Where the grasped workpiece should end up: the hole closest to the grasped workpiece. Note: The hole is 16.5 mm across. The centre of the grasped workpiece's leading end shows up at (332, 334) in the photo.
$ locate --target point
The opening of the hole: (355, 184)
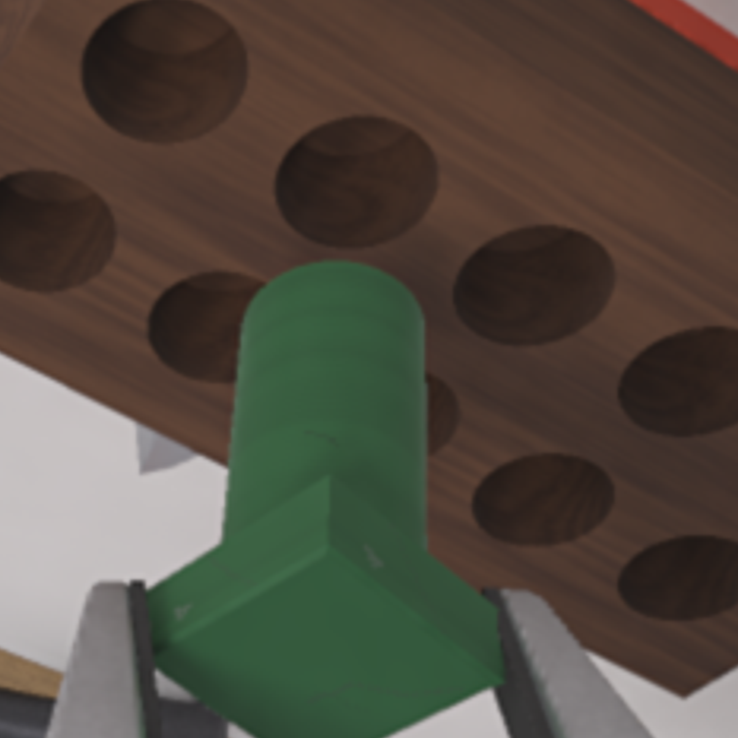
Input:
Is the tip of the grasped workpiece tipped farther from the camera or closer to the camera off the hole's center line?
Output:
farther
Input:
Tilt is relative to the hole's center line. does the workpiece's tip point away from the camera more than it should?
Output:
yes
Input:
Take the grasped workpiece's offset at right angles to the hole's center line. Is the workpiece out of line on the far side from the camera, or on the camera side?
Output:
On the camera side, 3.6 mm.
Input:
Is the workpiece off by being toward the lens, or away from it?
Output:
Toward the lens, 3.6 mm.
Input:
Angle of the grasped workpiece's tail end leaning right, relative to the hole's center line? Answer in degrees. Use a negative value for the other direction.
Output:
-2.3
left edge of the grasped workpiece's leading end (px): (242, 337)
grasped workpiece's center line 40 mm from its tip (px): (316, 668)
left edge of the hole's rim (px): (274, 191)
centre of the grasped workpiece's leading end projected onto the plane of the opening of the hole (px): (328, 157)
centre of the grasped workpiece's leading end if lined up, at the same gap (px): (362, 362)
